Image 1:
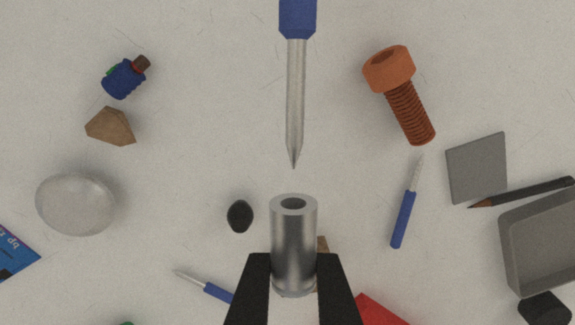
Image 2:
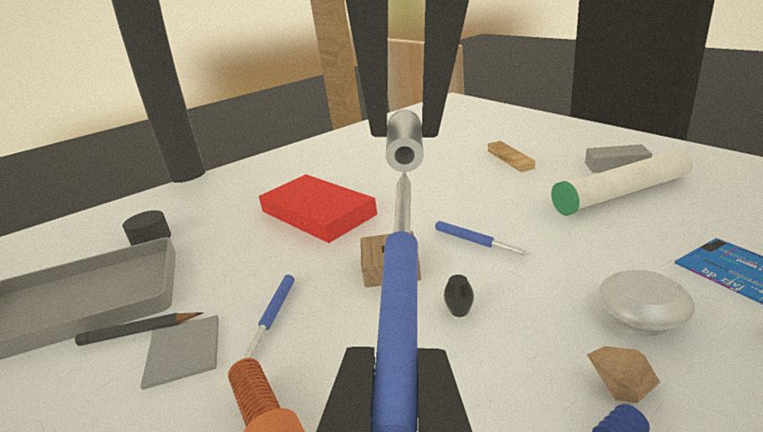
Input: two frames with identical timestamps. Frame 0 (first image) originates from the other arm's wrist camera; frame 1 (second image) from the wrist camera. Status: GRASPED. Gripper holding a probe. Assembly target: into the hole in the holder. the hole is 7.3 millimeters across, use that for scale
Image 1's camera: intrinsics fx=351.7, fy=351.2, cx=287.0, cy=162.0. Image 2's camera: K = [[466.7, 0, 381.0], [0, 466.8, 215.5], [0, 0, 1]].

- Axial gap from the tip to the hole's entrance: 9.5 mm
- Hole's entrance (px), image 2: (404, 155)
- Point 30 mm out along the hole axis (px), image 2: (404, 200)
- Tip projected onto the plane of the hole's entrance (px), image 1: (293, 200)
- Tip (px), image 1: (293, 169)

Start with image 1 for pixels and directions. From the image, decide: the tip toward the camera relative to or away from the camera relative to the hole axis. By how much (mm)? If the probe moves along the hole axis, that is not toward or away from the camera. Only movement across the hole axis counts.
Away, 1.6 mm

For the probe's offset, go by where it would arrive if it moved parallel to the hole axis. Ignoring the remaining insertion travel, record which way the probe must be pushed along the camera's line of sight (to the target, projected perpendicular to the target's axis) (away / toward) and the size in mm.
Toward, 1.6 mm
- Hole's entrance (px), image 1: (293, 203)
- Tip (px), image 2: (404, 172)
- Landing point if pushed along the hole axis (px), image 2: (404, 159)
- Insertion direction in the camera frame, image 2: [0.04, -0.56, 0.83]
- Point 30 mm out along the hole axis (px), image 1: (293, 93)
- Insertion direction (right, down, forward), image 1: [0.01, 0.94, 0.35]

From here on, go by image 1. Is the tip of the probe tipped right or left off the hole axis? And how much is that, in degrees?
Left, 1°
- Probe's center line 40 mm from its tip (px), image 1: (297, 9)
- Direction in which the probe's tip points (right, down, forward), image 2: [0.06, -0.64, 0.77]
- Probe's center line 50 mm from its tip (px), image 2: (399, 283)

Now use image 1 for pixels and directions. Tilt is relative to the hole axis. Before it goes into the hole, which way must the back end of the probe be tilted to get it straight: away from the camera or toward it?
The back end must be tilted 6° toward the camera.

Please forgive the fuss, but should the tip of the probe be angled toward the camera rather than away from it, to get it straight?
No

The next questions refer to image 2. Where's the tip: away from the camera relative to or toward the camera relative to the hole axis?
Away

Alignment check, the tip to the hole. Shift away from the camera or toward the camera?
Toward
